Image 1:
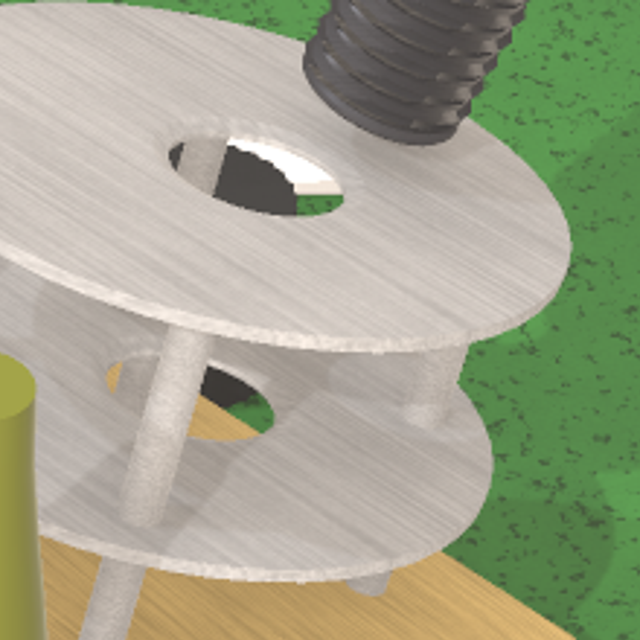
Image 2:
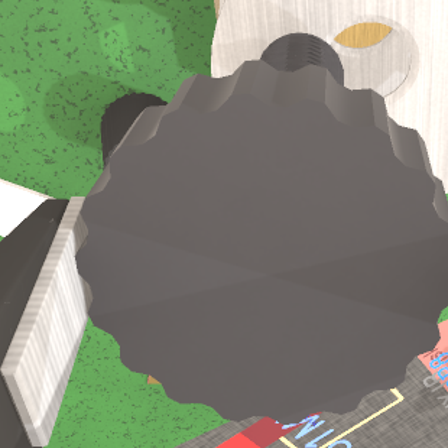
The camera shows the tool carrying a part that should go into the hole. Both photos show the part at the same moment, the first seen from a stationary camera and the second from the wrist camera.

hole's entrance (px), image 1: (259, 166)
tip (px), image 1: (377, 96)
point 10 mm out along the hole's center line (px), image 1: (283, 84)
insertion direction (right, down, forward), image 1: [-0.17, 0.80, 0.58]
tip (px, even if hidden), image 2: (300, 74)
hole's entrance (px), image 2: (368, 64)
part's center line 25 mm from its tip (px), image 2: (294, 111)
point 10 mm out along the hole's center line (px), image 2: (372, 85)
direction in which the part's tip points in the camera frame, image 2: [-0.01, -0.47, 0.88]
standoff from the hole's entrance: 6.6 mm
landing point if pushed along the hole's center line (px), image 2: (300, 61)
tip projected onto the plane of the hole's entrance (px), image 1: (360, 149)
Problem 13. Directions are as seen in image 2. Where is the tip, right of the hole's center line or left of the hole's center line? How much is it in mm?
15.8 mm left
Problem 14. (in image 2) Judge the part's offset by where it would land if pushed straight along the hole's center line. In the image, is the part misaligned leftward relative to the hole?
Yes
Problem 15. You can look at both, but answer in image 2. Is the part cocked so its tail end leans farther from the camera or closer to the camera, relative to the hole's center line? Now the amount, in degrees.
11° closer
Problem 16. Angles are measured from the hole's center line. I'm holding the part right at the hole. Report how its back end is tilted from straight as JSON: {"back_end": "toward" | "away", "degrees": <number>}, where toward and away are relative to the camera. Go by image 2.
{"back_end": "toward", "degrees": 11}
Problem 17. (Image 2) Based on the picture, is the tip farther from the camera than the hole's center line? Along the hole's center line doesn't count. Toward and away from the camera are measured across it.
no
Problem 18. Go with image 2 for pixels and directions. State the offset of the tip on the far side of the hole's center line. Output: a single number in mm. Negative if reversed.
-2.7
